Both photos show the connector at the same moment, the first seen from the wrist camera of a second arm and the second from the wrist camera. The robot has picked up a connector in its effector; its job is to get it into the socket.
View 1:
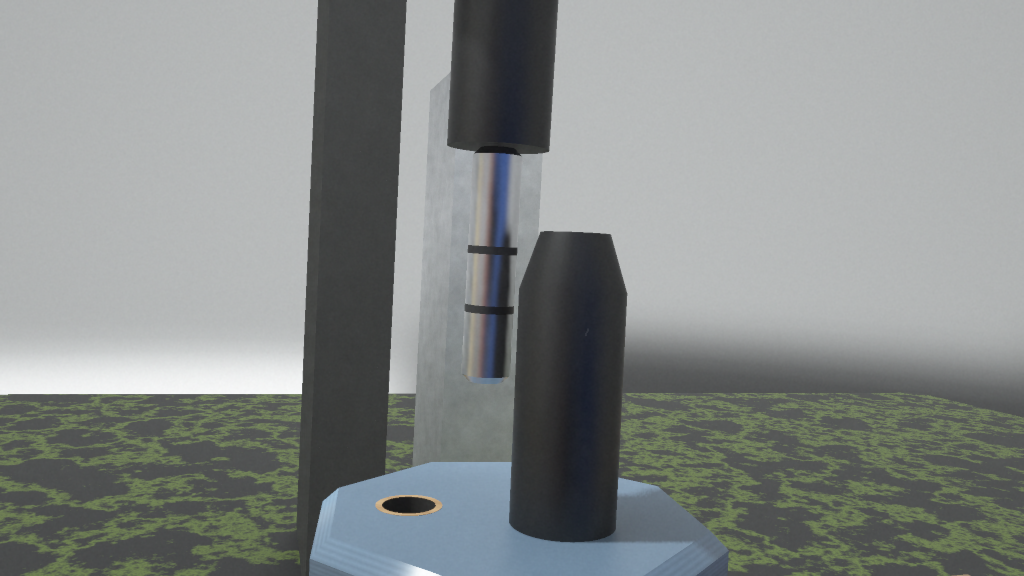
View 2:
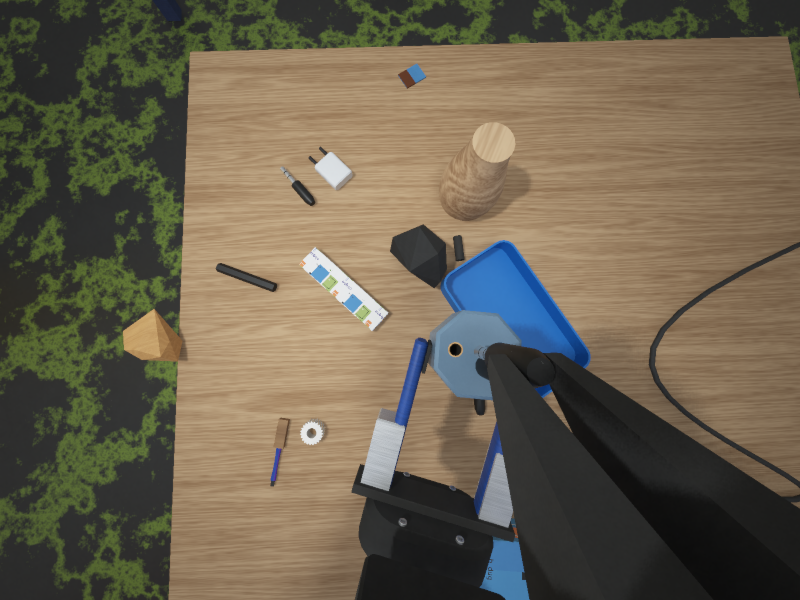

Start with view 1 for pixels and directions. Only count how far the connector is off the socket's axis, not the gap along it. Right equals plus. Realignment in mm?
-9.2 mm

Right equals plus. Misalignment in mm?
9.2 mm

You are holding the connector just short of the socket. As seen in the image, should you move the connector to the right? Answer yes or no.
No

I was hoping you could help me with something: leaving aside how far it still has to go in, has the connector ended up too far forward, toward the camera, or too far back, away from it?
back

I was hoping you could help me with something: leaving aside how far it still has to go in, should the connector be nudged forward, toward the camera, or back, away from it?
forward

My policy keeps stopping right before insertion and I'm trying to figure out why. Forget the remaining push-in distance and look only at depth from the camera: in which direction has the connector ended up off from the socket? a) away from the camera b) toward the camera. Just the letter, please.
a
